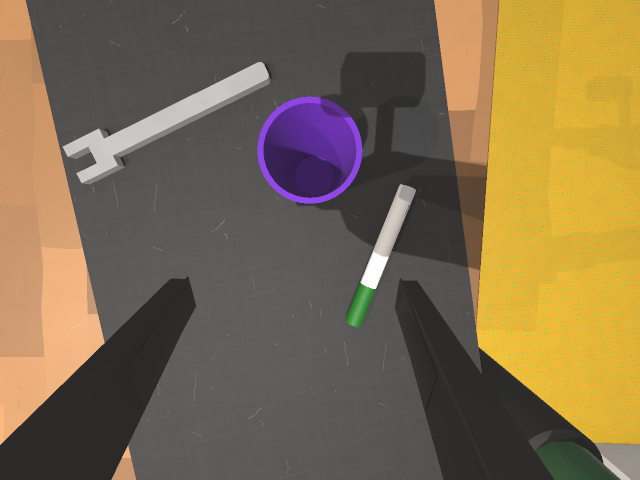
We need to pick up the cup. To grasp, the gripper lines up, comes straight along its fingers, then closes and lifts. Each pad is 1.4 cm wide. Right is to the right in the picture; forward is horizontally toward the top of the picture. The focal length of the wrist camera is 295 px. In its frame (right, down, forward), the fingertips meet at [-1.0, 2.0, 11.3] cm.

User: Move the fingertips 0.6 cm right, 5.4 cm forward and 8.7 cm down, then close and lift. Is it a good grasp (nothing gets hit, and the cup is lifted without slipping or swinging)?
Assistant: Yes.

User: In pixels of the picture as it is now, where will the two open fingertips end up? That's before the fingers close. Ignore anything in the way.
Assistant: [255, 178] and [373, 179]

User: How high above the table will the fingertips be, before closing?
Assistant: 9.1 cm

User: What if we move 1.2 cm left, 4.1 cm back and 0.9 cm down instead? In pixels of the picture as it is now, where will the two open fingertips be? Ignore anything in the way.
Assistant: [178, 380] and [362, 382]

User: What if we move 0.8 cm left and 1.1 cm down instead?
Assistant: [183, 285] and [370, 286]

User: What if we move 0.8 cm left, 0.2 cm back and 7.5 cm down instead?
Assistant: [232, 265] and [354, 266]

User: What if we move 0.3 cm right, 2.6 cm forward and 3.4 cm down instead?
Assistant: [227, 221] and [387, 222]

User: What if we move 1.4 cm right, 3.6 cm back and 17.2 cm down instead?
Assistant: [285, 283] and [365, 283]

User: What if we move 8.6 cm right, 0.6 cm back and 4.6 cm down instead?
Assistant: [390, 281] and [535, 282]

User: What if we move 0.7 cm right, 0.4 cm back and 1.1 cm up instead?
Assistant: [200, 310] and [426, 312]
